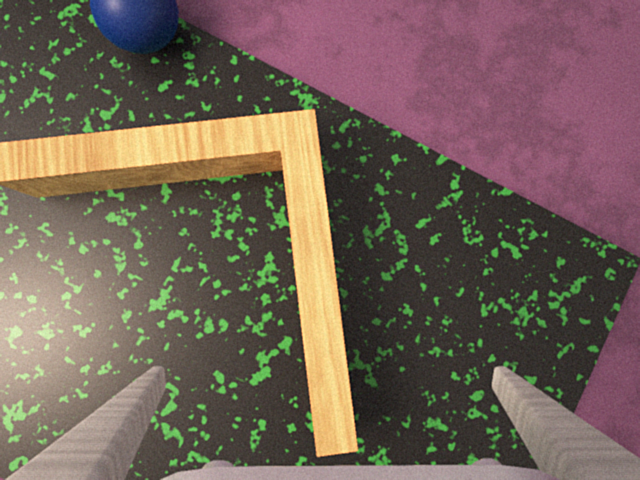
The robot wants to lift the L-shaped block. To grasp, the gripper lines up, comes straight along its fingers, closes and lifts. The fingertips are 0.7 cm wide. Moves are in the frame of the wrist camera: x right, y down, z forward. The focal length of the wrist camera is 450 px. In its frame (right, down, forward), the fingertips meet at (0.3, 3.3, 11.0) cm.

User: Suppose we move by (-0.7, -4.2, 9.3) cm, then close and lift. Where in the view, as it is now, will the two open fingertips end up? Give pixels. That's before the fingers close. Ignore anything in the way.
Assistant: (221, 218) and (399, 220)

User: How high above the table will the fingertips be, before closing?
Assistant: 3.4 cm

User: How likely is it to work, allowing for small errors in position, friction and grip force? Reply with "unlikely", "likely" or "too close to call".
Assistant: too close to call

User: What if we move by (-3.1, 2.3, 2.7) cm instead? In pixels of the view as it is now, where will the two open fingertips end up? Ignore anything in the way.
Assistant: (92, 427) and (357, 426)

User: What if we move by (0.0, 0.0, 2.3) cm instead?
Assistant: (191, 353) and (463, 353)
